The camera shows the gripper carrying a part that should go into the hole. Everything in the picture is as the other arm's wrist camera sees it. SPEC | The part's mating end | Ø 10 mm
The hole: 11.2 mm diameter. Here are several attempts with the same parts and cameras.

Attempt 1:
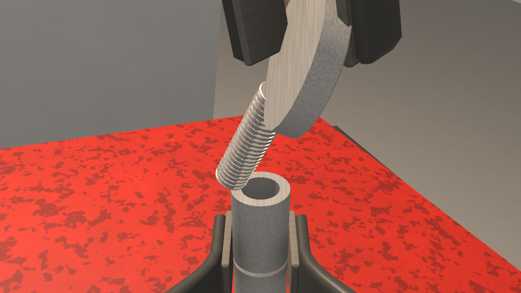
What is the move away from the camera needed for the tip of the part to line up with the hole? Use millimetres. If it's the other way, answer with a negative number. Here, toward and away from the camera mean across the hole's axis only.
-2.6
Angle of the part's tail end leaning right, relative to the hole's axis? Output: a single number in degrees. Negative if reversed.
21
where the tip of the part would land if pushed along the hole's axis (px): (231, 183)
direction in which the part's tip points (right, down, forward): [-0.37, 0.63, 0.68]

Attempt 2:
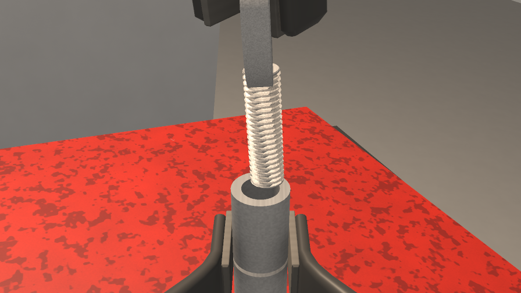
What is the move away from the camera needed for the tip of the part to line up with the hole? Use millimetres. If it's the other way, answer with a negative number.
-2.5
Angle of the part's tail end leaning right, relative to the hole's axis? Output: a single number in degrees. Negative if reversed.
-3
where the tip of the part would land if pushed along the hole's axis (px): (267, 183)
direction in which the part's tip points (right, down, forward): [0.05, 0.87, 0.50]

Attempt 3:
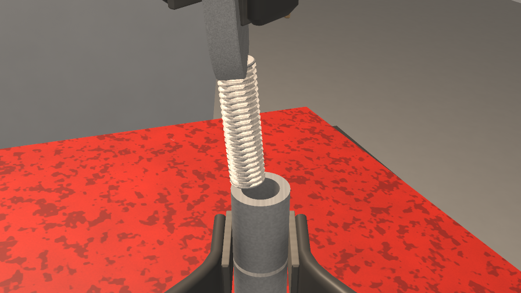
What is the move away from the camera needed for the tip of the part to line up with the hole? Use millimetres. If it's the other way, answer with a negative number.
4.3
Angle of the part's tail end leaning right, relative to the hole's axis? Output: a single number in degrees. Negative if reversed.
-4
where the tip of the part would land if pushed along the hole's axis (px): (248, 197)
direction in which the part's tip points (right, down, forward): [0.08, 0.87, 0.49]

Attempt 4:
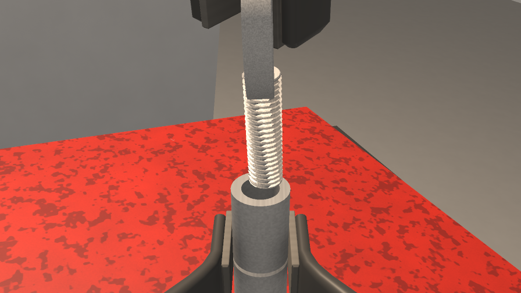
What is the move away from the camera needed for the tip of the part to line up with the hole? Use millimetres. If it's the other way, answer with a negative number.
-1.8
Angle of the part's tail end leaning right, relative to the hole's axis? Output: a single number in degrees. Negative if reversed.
-2
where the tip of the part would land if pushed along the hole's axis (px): (265, 184)
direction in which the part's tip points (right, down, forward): [0.04, 0.80, 0.59]

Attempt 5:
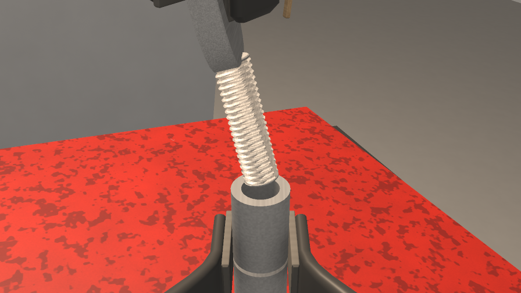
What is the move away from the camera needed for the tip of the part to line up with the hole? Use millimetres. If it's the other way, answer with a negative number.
4.2
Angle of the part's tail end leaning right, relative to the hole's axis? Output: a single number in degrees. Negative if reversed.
-13
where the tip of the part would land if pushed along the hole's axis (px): (261, 196)
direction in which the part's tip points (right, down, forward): [0.23, 0.90, 0.37]
